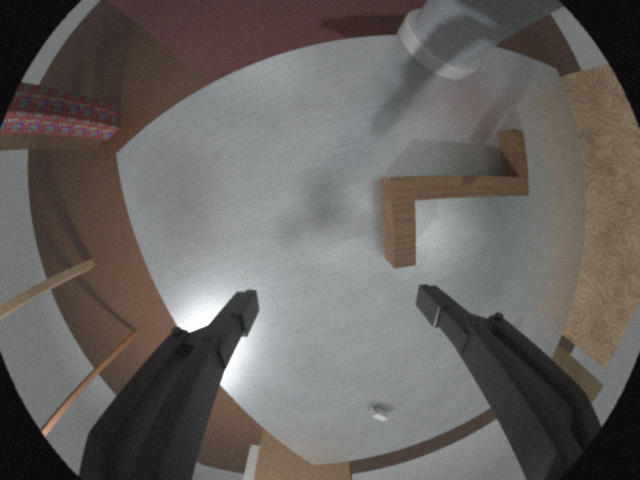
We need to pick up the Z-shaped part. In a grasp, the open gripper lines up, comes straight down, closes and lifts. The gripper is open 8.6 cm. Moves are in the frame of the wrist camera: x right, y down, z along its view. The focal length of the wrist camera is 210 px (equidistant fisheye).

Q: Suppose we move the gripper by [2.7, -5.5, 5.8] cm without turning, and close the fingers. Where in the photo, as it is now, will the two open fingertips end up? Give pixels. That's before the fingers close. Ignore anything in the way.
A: [312, 209] and [415, 210]

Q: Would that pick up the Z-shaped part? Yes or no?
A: Yes

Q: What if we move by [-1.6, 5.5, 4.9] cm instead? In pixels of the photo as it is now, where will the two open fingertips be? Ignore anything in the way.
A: [261, 345] and [366, 344]

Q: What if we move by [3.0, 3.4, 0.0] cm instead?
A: [315, 357] and [450, 340]
